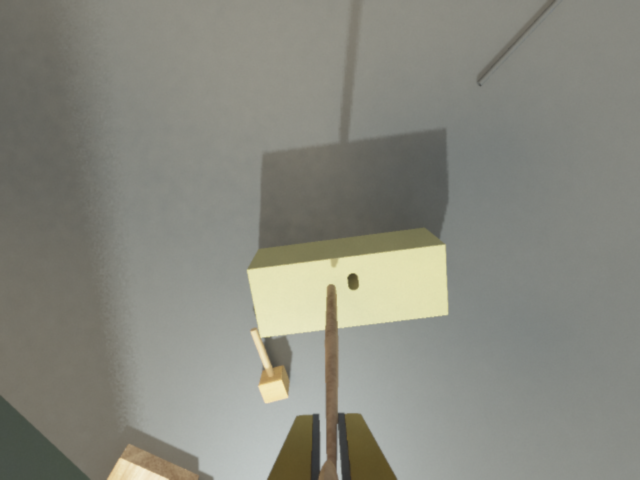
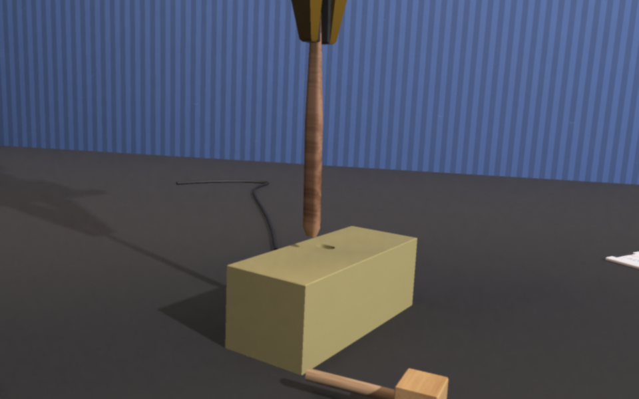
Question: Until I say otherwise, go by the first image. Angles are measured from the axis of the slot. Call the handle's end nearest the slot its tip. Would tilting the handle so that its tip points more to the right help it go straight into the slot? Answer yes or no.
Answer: no
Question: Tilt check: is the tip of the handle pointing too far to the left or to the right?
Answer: right
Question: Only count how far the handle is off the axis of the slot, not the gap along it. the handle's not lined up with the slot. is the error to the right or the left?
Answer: to the left
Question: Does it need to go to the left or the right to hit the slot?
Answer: right
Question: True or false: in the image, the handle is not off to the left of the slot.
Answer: False
